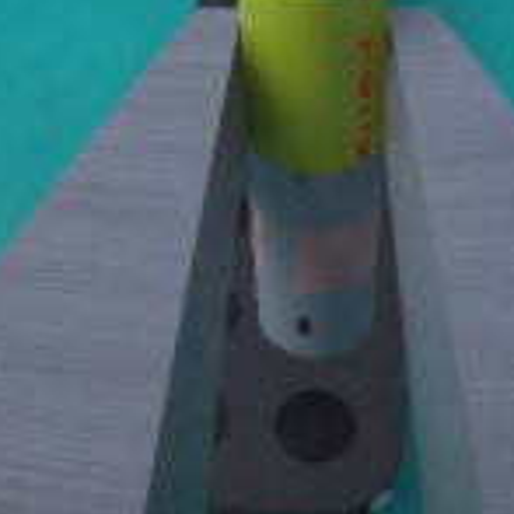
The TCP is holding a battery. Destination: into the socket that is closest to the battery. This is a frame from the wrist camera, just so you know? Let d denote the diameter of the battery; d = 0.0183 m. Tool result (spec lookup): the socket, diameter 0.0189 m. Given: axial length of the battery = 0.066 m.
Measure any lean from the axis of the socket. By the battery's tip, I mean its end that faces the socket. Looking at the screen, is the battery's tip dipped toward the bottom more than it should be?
Yes
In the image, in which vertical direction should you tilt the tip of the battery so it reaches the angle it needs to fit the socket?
Up
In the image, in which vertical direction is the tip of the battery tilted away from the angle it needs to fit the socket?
Down
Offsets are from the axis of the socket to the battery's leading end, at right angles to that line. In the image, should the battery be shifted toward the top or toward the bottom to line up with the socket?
Toward the bottom
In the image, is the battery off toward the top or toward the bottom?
Top
